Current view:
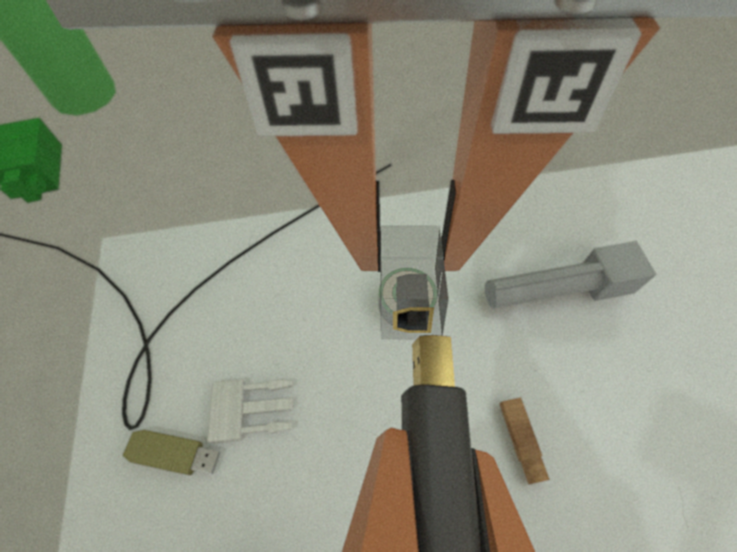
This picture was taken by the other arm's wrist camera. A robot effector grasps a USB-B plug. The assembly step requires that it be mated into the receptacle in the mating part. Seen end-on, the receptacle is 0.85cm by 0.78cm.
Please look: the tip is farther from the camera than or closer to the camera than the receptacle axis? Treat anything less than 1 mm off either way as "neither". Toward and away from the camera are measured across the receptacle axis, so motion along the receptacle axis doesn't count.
neither
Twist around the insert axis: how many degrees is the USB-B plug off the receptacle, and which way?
14°, clockwise
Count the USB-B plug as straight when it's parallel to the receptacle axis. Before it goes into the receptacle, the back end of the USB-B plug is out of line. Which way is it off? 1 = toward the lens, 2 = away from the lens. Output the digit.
2
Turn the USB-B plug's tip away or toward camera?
away
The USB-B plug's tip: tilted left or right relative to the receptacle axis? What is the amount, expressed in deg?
1° right
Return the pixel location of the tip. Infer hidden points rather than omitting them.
[430, 340]
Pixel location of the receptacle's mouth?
[412, 320]
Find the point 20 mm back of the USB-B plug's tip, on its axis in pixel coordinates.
[434, 429]
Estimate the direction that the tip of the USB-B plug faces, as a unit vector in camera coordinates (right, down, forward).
[0.01, -0.87, 0.49]
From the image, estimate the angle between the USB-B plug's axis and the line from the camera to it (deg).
69
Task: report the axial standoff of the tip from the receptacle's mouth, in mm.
6
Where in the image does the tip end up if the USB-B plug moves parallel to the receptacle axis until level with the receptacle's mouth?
[428, 318]
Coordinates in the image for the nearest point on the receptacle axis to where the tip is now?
[413, 342]
